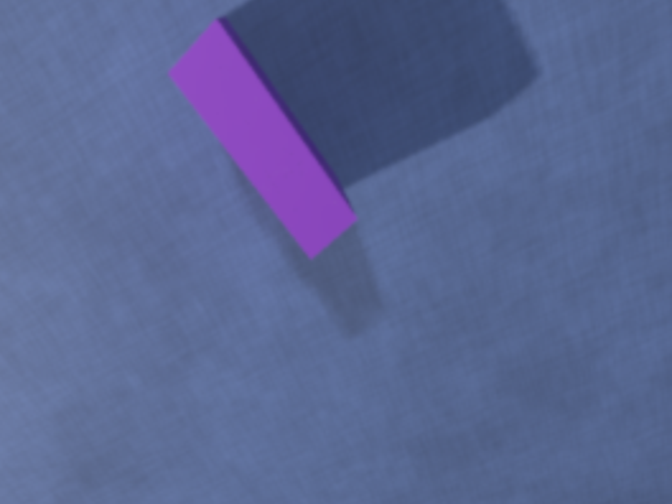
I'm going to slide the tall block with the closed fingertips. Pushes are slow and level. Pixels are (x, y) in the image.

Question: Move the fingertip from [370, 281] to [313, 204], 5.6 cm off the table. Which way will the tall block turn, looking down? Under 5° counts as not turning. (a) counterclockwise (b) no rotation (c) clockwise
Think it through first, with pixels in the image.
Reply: In the image, it goes mostly up.
The center of mass is at [266, 133]. Projected to the push's height, it's at [267, 142].
The push's line passes through the center of mass.
Pushing up, through the center of mass, slides it with almost no turn.
Answer: b
